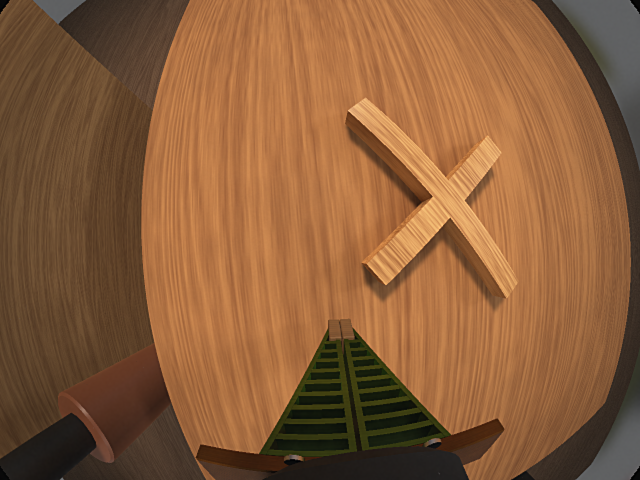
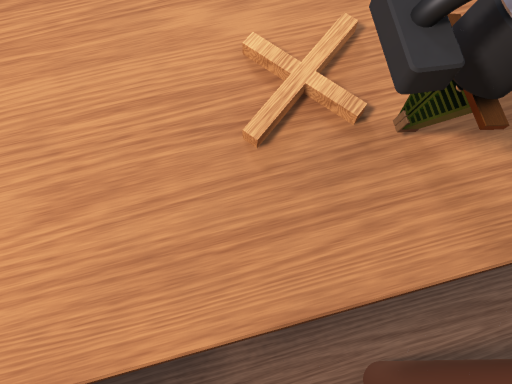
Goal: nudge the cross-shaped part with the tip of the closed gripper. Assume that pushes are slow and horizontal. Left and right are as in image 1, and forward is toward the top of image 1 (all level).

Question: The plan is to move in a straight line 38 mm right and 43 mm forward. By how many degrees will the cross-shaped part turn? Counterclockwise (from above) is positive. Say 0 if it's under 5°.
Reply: 0
